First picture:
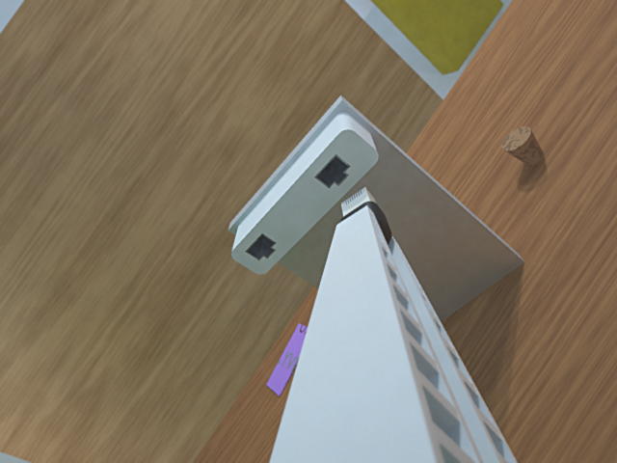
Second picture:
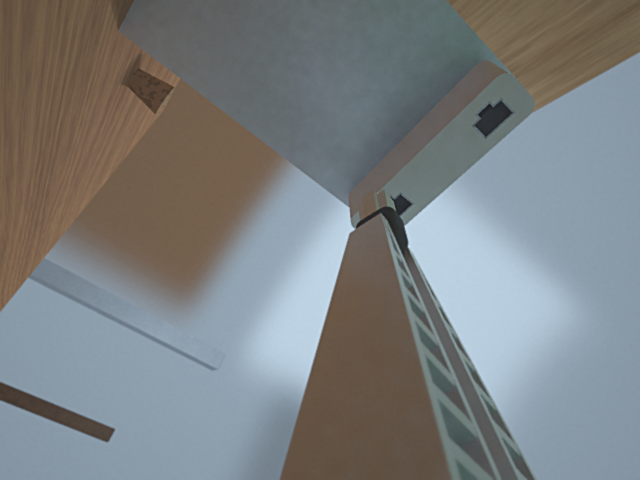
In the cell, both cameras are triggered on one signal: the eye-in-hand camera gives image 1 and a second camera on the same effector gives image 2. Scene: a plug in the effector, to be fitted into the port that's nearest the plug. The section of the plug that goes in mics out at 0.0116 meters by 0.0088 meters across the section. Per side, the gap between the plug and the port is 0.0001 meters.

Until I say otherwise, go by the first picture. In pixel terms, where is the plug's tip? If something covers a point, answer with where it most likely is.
(357, 200)

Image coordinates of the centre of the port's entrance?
(332, 171)

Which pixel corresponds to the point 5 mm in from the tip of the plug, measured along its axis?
(359, 206)

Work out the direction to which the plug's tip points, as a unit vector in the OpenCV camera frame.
[-0.02, -0.52, 0.85]

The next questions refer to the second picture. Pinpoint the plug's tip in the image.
(375, 203)

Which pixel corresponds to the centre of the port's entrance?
(395, 208)

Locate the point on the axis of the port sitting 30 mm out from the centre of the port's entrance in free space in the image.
(407, 251)

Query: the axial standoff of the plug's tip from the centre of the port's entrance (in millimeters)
9.9 mm

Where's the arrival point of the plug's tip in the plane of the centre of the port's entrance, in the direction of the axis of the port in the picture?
(373, 191)

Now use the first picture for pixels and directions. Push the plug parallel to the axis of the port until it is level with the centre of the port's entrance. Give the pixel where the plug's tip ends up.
(355, 189)

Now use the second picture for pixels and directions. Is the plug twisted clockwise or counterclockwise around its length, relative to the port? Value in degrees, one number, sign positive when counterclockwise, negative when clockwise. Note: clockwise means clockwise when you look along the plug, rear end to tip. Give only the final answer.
-12

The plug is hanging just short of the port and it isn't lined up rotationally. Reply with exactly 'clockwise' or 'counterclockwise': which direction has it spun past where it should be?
clockwise

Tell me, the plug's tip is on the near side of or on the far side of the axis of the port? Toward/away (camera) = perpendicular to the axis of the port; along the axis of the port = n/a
near side

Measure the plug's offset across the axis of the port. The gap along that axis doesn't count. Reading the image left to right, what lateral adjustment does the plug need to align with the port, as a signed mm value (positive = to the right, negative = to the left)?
+7.0 mm
